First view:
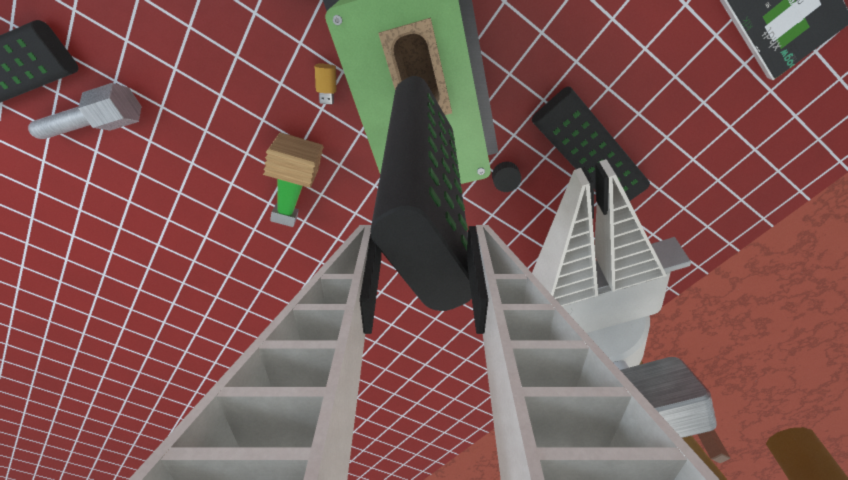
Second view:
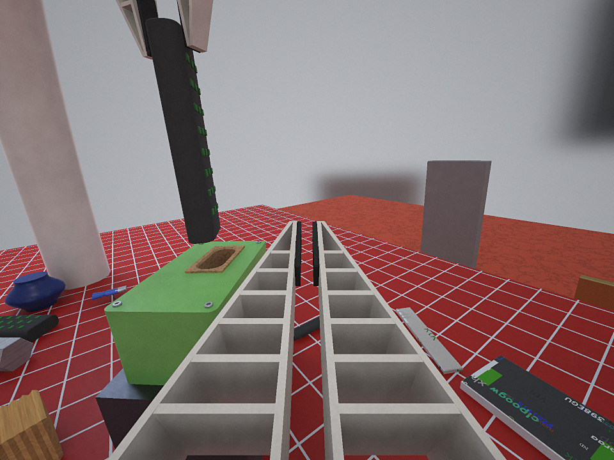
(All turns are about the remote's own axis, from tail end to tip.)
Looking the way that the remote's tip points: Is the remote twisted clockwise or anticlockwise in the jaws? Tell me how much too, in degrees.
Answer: 30° anticlockwise
